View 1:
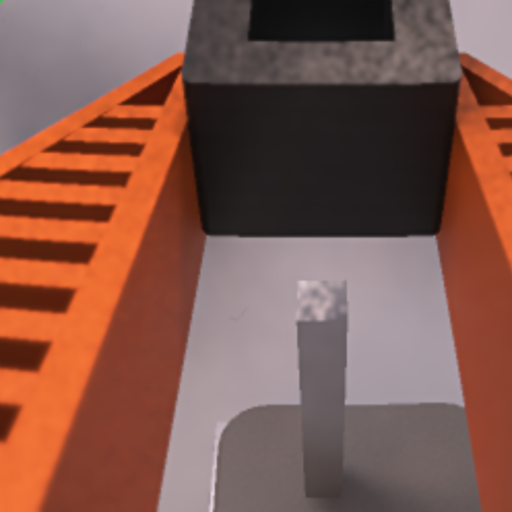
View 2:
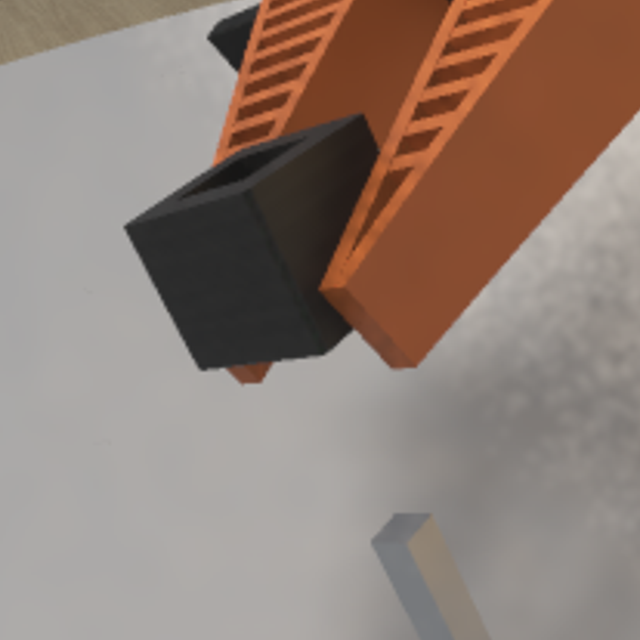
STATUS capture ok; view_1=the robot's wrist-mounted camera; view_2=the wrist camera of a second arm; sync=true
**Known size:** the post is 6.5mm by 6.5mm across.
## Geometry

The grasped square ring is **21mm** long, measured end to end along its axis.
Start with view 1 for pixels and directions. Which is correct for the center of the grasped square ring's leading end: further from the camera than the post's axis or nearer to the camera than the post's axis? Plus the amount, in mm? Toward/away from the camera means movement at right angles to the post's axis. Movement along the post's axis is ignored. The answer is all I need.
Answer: 2.3 mm nearer
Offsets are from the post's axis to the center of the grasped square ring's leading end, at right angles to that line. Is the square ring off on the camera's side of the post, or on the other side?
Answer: the camera's side
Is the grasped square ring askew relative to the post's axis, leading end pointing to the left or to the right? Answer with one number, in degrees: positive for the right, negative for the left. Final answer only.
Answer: 0
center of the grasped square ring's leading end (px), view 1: (321, 152)
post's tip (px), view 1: (322, 300)
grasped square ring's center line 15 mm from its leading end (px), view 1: (321, 45)
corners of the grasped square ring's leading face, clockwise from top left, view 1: (219, 76), (423, 76), (441, 237), (200, 237)
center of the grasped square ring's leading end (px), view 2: (313, 316)
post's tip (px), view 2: (401, 527)
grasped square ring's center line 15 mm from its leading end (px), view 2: (262, 210)
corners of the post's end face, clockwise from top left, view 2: (395, 512), (432, 513), (406, 543), (370, 541)
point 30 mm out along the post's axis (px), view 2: (308, 337)
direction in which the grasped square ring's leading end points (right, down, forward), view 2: [0.36, 0.78, 0.51]
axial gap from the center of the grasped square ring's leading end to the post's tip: 31.7 mm
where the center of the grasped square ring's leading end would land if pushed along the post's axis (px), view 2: (409, 517)
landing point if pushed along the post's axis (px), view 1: (322, 315)
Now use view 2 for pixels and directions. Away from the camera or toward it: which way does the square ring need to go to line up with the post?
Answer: toward
